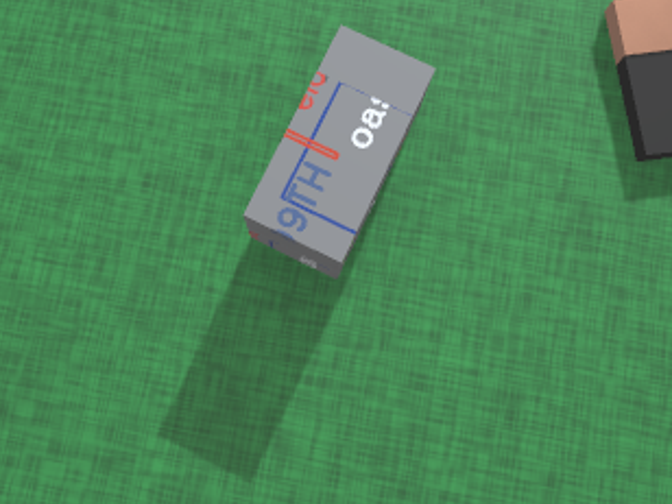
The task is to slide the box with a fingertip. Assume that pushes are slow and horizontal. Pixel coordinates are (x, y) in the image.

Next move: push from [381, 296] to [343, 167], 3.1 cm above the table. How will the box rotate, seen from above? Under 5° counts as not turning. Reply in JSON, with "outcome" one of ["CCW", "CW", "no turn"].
{"outcome": "CW"}
